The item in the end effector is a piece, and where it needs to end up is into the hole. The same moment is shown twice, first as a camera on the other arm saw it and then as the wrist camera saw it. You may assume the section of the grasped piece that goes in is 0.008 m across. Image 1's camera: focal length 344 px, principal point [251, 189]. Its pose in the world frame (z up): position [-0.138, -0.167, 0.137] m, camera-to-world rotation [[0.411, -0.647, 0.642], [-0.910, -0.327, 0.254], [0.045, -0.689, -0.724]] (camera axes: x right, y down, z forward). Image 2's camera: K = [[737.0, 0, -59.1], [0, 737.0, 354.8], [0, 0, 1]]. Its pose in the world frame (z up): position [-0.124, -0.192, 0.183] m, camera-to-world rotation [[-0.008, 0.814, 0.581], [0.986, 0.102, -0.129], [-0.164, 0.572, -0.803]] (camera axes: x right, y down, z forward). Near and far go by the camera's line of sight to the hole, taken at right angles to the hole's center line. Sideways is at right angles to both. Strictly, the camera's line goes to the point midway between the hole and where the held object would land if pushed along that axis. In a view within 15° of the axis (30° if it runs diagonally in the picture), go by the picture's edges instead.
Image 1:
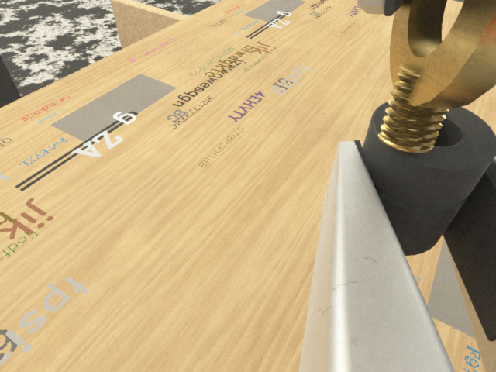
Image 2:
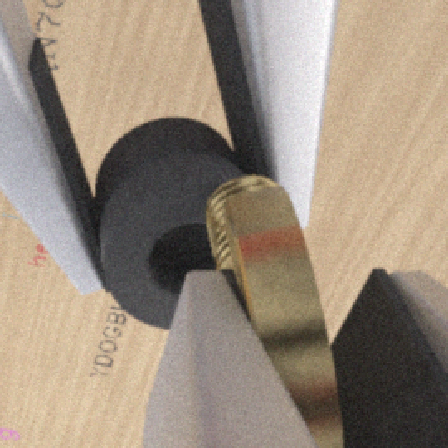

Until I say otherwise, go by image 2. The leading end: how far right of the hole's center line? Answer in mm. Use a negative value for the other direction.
7.3

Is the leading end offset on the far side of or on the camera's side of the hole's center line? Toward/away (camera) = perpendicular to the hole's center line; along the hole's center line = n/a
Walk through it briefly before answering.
Image 2: leading end at [243, 204], hole at [190, 261]
Image 1: leading end at [404, 142], hole at [433, 127]
Let g be the gap along the axis, d the offset away from image 2's camera, and s the offset to the right in image 2
s ≈ 7.3 mm
In image 2 it looks -3.9 mm out along the axis: 0.48 g + 0.87 d - 0.07 s = -3.9
In image 1 it looks -3.2 mm out along the axis: 0.85 g + 0.4 d - 0.34 s = -3.2
Solving: g = 1.3 mm, d = -4.6 mm
Final answer: camera's side

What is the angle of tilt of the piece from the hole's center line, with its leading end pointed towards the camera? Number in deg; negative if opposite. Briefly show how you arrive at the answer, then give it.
If it were straight, the piece would be seen about 27° from end-on
It's seen about 40° from end-on
Its tail end leans 40 - 27 = 13° away from the camera, so its leading end points towards the camera
Final answer: 13

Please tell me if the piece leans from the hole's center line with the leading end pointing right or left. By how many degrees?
7 degrees right
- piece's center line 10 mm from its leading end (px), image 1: [428, 73]
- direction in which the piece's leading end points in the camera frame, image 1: [-0.09, 0.85, 0.53]
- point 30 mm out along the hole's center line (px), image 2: [246, 431]
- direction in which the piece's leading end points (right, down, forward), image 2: [0.10, -0.76, 0.64]
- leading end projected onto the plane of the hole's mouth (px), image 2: [241, 199]
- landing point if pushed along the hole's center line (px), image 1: [402, 148]
